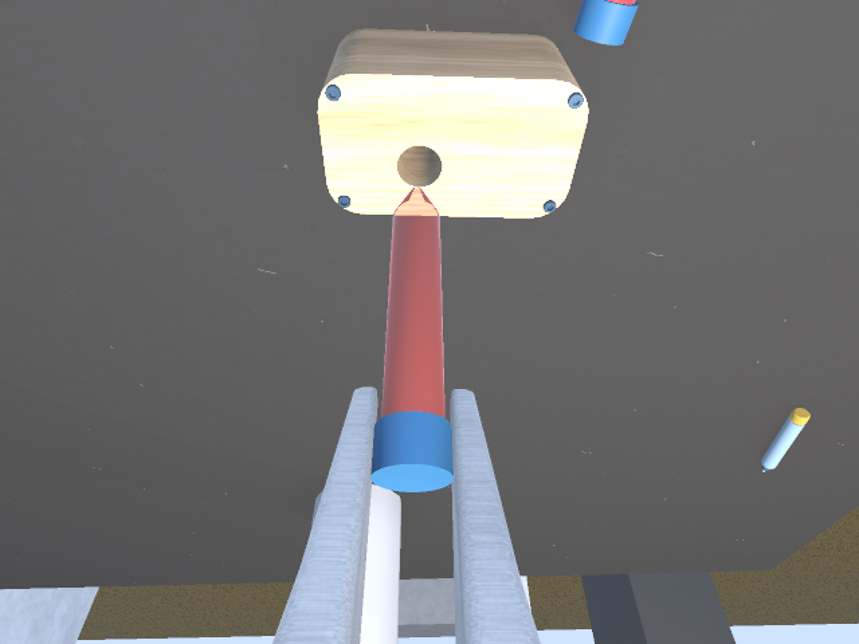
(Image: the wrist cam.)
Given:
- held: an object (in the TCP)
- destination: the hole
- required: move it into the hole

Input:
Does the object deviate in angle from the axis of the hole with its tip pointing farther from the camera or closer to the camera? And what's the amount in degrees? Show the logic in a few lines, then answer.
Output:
If it were straight, the object would be seen about 31° from end-on
It's seen about 39° from end-on
Its back end leans 39 - 31 = 8° farther from the camera, so its tip points closer to the camera
So: closer, 8°

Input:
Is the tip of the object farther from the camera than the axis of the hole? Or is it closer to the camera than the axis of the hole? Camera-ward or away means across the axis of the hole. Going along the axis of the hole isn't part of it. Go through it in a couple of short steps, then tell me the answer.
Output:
Tip at (416, 191), hole at (419, 166)
Gap along the axis ≈ 10.7 mm
Pushed straight in, it lands at (417, 174)
Its miss has a component of 7.7 px farther from the camera
Scale that way ≈ 2.71 px/mm
Offset = 7.7 / 2.71 = 2.8 mm
So: farther
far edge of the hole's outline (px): (419, 187)
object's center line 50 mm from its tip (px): (414, 313)
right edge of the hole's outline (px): (441, 167)
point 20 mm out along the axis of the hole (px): (419, 199)
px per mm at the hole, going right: 3.0
